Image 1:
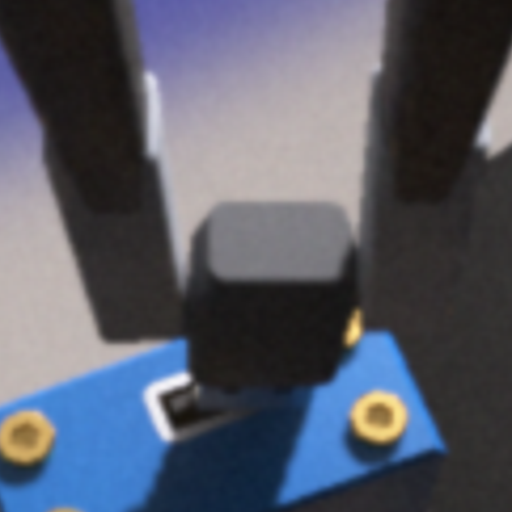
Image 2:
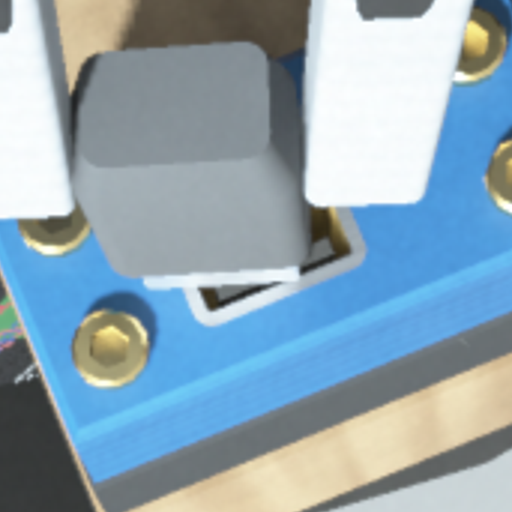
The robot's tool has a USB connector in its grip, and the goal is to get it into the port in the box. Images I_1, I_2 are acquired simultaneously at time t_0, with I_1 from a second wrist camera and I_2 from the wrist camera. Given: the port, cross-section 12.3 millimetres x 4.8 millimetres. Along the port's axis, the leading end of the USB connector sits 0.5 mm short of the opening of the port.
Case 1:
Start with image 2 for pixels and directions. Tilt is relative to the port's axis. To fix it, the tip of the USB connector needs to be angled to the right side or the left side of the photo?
It needs to be angled to the left side.

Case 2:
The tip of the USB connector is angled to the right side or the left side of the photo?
It is angled to the right side.

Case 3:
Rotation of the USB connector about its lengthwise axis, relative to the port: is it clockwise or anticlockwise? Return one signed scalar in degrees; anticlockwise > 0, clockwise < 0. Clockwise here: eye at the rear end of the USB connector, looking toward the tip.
-20

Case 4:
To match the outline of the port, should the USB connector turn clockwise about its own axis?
No

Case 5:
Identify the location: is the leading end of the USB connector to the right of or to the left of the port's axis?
Left

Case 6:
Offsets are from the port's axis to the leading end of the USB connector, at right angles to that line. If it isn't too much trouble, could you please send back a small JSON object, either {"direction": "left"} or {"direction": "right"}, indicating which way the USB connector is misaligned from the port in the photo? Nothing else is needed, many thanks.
{"direction": "left"}

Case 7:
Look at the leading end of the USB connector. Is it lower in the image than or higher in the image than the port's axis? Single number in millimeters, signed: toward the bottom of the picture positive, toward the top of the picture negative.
+0.2

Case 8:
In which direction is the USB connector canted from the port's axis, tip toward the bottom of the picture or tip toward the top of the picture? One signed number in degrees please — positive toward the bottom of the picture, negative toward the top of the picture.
+1

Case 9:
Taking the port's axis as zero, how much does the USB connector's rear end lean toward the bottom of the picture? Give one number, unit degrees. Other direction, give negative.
-1
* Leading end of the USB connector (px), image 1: (252,390)
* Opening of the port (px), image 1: (217,393)
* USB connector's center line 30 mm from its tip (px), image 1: (275,266)
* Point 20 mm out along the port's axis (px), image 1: (215,312)
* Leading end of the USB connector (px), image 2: (222,257)
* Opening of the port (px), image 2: (269,256)
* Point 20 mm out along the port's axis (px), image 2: (266,183)
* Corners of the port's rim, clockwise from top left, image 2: (185,258), (330,198), (354,253), (208,314)
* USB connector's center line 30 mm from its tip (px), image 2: (182,132)
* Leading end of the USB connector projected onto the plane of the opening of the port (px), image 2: (222,259)
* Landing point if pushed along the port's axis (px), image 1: (252,392)

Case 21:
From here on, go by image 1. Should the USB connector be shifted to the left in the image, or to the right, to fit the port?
It should be shifted to the left.
